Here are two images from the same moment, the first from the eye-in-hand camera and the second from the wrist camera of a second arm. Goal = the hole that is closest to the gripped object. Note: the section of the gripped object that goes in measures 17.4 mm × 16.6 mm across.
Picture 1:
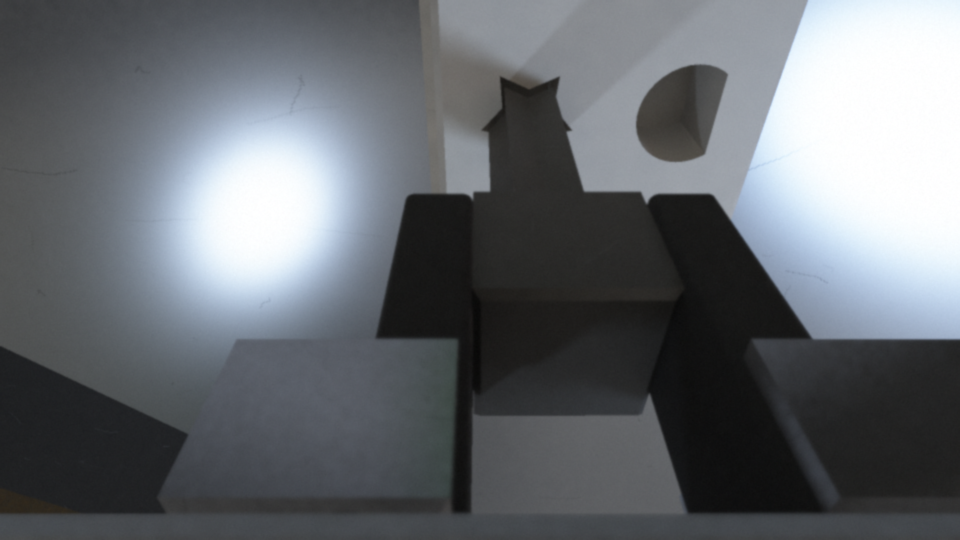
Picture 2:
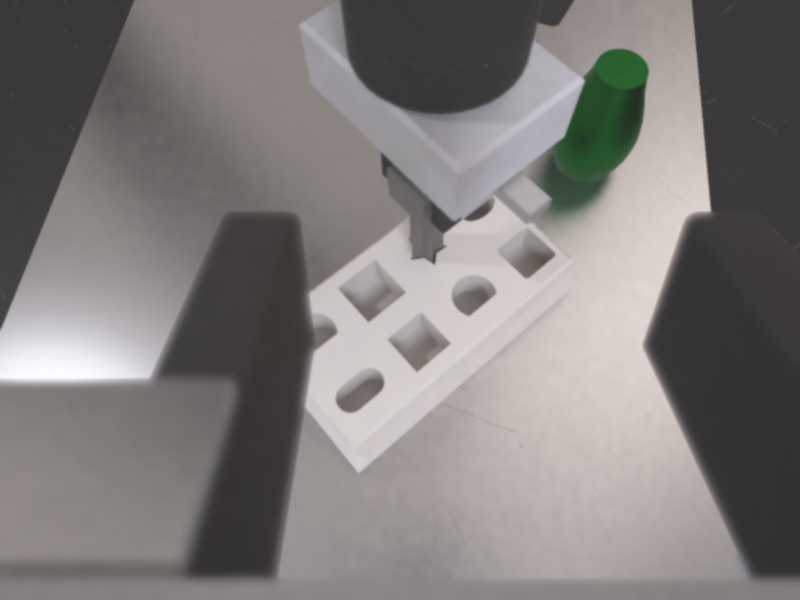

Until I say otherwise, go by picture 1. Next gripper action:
It's lined up and straight, so push it straight in.
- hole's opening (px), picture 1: (527, 116)
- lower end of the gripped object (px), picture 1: (526, 119)
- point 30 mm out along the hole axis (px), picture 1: (539, 180)
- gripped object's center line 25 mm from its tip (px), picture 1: (536, 174)
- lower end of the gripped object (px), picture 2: (425, 247)
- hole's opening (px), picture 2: (426, 247)
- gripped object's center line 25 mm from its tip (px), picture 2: (425, 224)
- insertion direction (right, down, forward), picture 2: [0.02, 0.39, 0.92]
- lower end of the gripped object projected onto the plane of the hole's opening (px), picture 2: (425, 248)
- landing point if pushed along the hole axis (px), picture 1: (526, 118)
